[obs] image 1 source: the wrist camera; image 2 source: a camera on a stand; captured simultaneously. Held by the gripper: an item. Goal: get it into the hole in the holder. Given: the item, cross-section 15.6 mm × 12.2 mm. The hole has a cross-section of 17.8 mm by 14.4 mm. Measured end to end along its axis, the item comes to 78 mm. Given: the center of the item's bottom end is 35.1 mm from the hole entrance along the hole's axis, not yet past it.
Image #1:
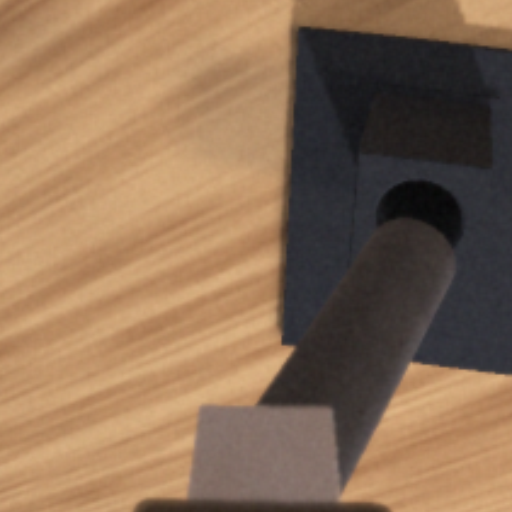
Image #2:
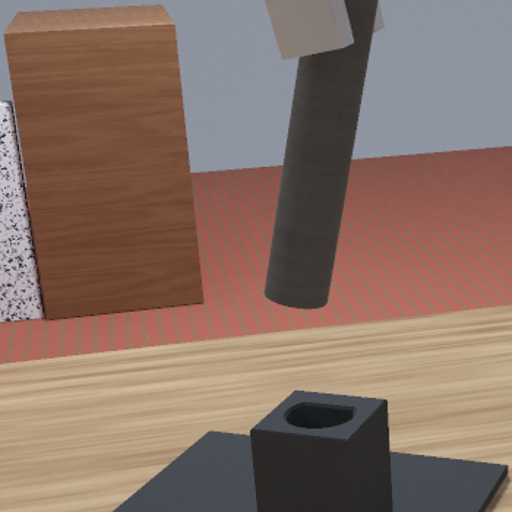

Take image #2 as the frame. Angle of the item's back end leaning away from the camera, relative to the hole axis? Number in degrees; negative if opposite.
-2
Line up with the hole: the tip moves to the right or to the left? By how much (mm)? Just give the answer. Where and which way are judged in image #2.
3.9 mm right
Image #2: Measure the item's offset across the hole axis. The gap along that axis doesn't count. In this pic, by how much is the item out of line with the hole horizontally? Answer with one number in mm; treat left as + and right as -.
+3.9 mm
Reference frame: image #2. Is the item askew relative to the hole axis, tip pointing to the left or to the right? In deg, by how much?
13 degrees left
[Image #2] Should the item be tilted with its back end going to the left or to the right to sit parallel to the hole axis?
left
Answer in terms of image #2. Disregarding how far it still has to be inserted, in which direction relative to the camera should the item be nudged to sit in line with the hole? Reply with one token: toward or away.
away
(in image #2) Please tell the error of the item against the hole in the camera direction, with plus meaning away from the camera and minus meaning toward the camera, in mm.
-8.5 mm
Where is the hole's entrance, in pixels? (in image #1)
(418, 220)
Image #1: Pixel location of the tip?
(411, 259)
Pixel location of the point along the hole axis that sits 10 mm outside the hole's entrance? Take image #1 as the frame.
(415, 242)
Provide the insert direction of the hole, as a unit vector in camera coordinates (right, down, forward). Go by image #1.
[0.19, -0.48, 0.86]
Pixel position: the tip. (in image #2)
(296, 297)
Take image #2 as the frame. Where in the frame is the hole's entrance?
(320, 413)
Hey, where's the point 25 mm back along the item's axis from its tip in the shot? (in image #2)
(311, 199)
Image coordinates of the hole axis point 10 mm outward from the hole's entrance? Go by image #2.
(317, 378)
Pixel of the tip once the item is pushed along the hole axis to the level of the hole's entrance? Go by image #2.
(306, 427)
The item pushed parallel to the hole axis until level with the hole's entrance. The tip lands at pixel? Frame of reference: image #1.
(422, 178)
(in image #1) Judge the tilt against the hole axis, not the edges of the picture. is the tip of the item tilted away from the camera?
no
